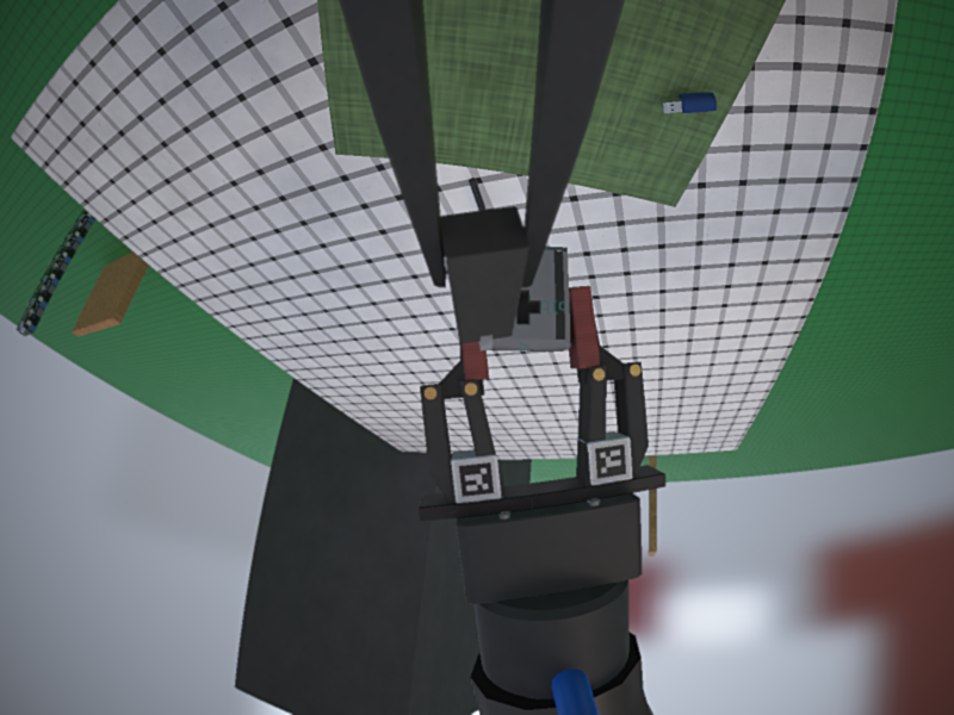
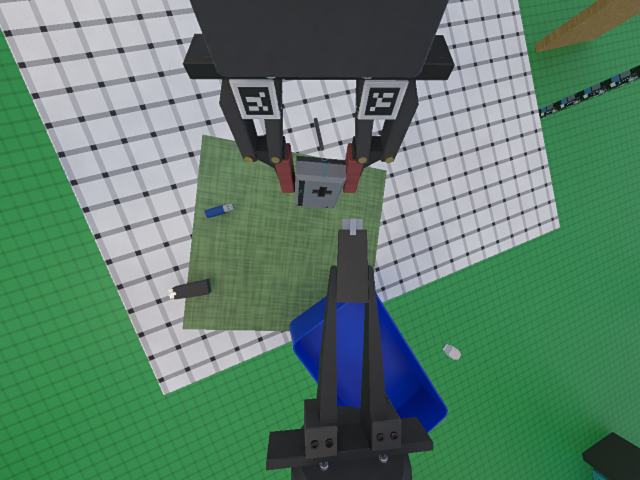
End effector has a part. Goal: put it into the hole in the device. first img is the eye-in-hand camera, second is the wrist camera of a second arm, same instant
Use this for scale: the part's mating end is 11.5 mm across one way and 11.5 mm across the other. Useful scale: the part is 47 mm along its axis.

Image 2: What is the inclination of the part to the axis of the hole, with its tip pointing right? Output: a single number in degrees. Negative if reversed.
1

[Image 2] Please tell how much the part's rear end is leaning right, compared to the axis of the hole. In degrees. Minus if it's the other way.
-1

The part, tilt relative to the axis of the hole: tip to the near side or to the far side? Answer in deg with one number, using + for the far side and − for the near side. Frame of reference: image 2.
-21

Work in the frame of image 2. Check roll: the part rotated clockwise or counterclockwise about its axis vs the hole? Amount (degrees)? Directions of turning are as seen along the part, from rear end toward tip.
10° counterclockwise

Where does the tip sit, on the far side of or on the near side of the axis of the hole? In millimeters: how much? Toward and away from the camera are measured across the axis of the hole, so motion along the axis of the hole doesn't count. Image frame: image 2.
11 mm to the near side

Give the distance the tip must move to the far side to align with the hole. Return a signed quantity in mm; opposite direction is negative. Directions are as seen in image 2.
11

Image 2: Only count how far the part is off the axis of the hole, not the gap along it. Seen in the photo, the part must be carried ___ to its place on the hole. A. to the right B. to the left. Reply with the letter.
B

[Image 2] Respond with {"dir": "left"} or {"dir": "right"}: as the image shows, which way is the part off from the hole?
{"dir": "right"}

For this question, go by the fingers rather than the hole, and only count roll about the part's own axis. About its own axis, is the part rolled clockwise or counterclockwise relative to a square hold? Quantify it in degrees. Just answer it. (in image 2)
10° counterclockwise

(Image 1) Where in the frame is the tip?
(483, 334)

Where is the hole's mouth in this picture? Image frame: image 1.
(522, 306)

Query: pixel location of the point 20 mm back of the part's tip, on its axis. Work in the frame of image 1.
(483, 298)

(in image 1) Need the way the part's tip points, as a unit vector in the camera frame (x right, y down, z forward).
[0.01, 0.45, 0.89]

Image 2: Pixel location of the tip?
(352, 219)

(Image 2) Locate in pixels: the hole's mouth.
(322, 192)

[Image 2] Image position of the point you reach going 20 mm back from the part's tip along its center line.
(351, 253)

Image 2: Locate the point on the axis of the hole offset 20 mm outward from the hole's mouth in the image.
(322, 219)

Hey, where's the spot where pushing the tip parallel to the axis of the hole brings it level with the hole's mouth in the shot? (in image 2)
(350, 181)

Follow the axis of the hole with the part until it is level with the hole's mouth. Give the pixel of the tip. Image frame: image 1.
(479, 345)

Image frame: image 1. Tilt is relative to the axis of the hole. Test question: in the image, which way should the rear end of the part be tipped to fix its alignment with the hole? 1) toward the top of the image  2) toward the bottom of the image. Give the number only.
2

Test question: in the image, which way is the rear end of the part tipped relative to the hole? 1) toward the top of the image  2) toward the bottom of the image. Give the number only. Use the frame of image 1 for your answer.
1
